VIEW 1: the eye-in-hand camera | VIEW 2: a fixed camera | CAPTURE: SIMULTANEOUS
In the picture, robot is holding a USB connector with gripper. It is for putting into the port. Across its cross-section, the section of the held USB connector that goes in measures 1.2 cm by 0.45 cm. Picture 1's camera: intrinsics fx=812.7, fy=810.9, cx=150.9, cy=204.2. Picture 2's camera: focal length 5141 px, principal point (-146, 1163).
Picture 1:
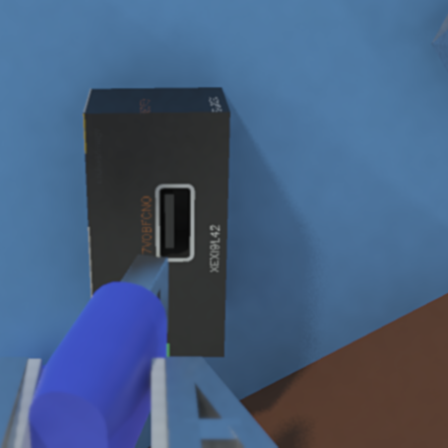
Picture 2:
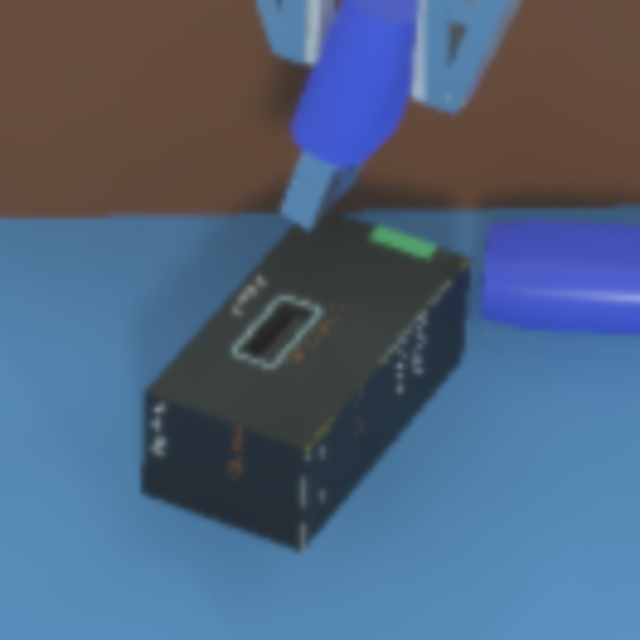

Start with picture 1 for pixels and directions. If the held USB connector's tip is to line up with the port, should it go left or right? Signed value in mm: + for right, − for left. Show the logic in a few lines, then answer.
Tip at (153, 293), port at (175, 223)
Gap along the axis ≈ 20.7 mm
Pushed straight in, it lands at (152, 234)
Its miss has a component of 22.6 px left
Scale that way ≈ 6.04 px/mm
Offset = 22.6 / 6.04 = 3.7 mm
=> +3.7
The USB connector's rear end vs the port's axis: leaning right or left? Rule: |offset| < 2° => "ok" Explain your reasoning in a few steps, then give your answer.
Tip at (153, 293)
30 mm back along its center line: (82, 421)
If it were straight, that would be at (154, 423)
The difference has a component of 71.6 px left
At about 9.2 px/mm, that's 71.6 / 9.2 = 7.8 mm
Its rear end leans asin(7.8 / 30) = 15° that way, so its tip points right
=> left
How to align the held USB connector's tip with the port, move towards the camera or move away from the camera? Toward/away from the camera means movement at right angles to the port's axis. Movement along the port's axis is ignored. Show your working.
Picture 1: tip at (153, 293), port at (175, 223)
Picture 2: tip at (317, 197), port at (276, 331)
Let g be the gap along the axis, d the offset away from picture 1's camera, and s the offset to the right in picture 1
s ≈ -3.7 mm
In picture 1 it looks 9.7 mm out along the axis: 0.39 g + 0.92 d + 0.03 s = 9.7
In picture 2 it looks 16.5 mm out along the axis: 0.79 g + 0.55 d + 0.26 s = 16.5
Solving: g = 20.8 mm, d = 1.8 mm
=> towards
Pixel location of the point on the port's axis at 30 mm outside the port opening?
(181, 312)
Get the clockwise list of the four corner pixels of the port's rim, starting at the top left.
(158, 187), (191, 187), (190, 258), (159, 258)
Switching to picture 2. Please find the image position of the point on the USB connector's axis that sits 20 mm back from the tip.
(363, 77)
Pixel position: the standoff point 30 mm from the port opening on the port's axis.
(286, 134)
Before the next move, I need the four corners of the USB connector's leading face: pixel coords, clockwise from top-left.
(324, 163), (355, 182), (309, 231), (278, 212)
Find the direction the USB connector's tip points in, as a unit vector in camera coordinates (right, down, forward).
[-0.21, 0.57, 0.79]
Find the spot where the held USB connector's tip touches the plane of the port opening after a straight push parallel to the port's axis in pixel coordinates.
(310, 332)
